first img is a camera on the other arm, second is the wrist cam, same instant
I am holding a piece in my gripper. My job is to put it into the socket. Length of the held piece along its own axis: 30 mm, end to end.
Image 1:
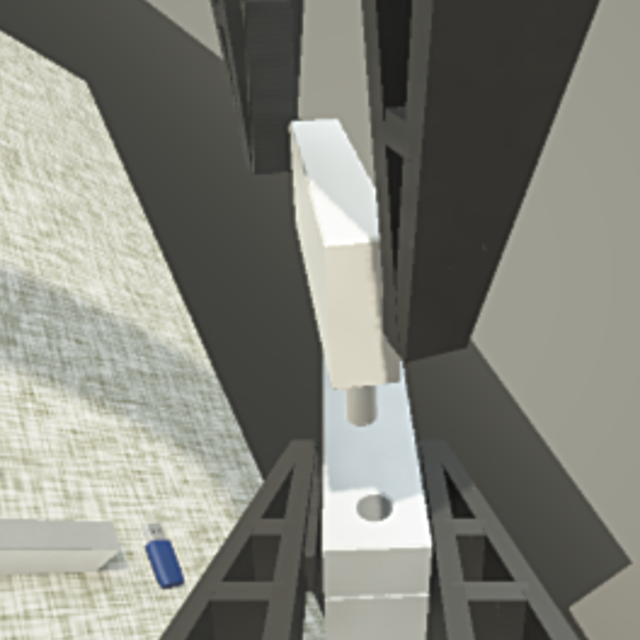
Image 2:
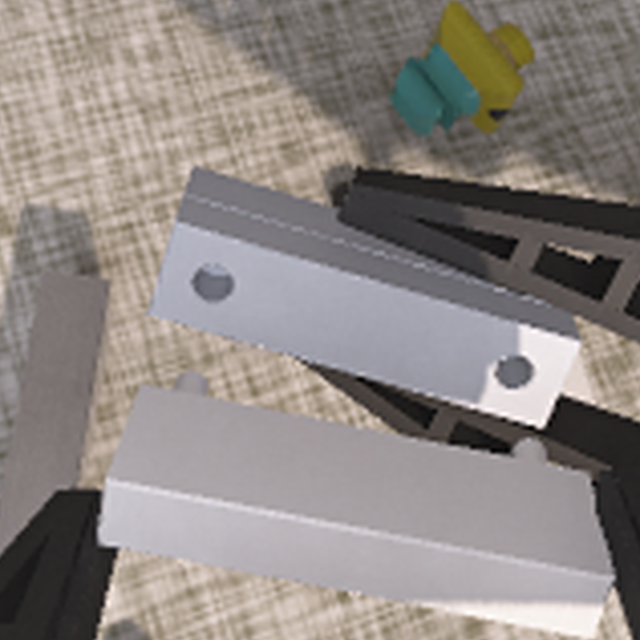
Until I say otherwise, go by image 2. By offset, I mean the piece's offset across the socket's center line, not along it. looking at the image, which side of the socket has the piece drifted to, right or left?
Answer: left
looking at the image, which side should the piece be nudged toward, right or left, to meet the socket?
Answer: right
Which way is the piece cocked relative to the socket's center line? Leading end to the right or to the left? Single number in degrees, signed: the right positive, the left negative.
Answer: 2
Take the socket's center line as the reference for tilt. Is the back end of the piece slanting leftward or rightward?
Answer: It slants leftward.
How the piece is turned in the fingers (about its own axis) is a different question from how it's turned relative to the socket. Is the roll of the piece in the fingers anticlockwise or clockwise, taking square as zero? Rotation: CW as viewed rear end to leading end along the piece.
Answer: clockwise
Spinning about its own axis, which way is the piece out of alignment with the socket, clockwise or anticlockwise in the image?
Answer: It's out anticlockwise.
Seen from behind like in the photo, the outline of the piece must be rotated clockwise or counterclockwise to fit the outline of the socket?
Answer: clockwise
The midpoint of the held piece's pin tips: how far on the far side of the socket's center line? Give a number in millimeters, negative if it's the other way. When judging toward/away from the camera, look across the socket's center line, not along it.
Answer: 4.5
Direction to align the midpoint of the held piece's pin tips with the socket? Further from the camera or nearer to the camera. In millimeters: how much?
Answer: 4.5 mm nearer
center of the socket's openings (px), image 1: (366, 409)
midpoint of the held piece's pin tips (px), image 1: (340, 336)
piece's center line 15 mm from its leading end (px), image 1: (336, 255)
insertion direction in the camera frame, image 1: [-0.01, 0.88, 0.47]
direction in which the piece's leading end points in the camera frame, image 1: [0.02, 0.90, 0.44]
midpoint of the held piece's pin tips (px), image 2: (361, 416)
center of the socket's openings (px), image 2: (365, 330)
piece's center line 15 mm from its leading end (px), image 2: (358, 483)
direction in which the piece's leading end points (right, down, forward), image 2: [0.04, -0.38, 0.92]
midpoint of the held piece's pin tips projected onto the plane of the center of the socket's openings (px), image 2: (359, 357)
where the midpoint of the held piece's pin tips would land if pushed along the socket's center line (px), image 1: (341, 412)
